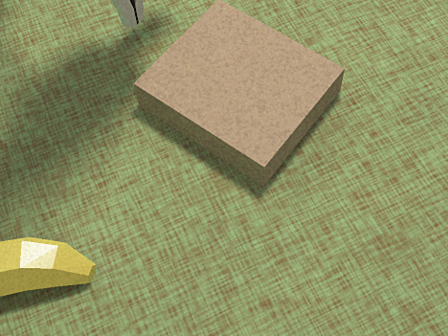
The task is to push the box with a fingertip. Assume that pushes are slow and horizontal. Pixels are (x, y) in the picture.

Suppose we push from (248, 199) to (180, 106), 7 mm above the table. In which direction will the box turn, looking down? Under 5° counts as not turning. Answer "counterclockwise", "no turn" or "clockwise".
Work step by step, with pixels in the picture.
In the picture, it goes mostly up.
The center of mass is at (239, 87).
The push's line passes left of the center of mass.
Pushing up, left of the center of mass, turns it clockwise.
Answer: clockwise
